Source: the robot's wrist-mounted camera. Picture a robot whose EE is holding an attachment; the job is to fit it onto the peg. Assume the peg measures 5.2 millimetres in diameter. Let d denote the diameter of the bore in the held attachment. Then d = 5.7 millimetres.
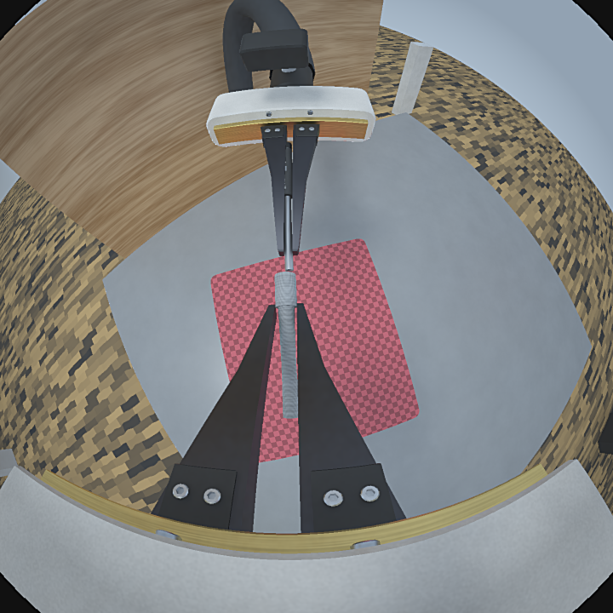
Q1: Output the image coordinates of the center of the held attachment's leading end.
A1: (285, 275)

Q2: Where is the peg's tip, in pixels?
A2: (289, 271)

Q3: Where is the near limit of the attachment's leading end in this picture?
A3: (285, 271)

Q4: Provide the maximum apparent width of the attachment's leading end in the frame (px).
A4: 21 px

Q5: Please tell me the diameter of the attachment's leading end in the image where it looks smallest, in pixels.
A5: 7 px

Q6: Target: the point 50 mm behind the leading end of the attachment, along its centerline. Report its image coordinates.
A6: (288, 360)

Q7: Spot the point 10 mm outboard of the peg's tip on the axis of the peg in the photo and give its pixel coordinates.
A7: (289, 287)

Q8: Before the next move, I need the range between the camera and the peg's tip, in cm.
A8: 15.4 cm

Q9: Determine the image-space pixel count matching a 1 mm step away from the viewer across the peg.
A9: 0.6

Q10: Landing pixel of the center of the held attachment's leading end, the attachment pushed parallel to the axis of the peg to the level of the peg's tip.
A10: (285, 270)

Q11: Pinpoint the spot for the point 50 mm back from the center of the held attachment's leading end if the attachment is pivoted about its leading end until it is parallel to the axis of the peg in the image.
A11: (288, 360)

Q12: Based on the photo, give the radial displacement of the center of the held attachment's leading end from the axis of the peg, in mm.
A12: 3.3 mm
